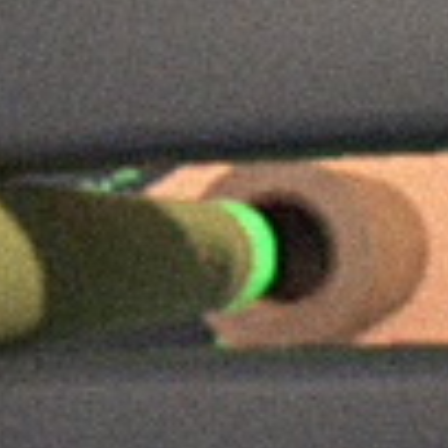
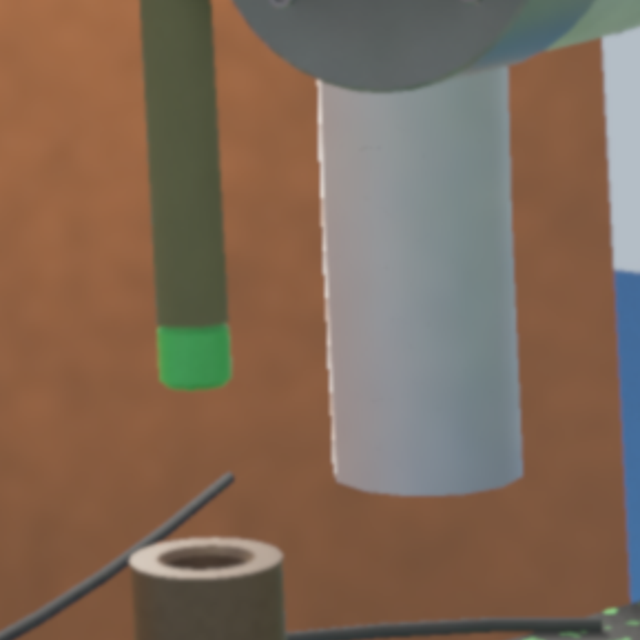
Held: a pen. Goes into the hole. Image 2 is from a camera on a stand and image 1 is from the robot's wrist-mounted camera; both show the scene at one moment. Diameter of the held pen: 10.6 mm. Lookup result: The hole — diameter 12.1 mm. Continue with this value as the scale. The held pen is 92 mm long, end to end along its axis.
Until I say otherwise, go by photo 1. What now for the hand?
It's lined up and straight, so push it straight in.
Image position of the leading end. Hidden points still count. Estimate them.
(222, 256)
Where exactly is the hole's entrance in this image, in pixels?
(275, 253)
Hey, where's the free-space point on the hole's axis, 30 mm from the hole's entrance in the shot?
(210, 256)
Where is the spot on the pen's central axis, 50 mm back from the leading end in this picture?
(51, 262)
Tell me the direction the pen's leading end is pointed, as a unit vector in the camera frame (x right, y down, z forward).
[0.31, -0.04, 0.95]
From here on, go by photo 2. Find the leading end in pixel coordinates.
(196, 385)
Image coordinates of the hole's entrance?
(205, 557)
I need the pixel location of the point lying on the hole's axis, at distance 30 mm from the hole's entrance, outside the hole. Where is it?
(194, 353)
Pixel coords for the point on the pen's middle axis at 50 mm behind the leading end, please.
(177, 42)
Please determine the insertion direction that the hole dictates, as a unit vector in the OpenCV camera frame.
[0.06, 1.00, 0.04]
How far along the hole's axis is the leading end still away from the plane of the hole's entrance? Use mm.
25 mm
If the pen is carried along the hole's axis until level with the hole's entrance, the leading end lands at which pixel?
(205, 557)
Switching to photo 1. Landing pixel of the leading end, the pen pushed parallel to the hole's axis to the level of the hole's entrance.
(276, 253)
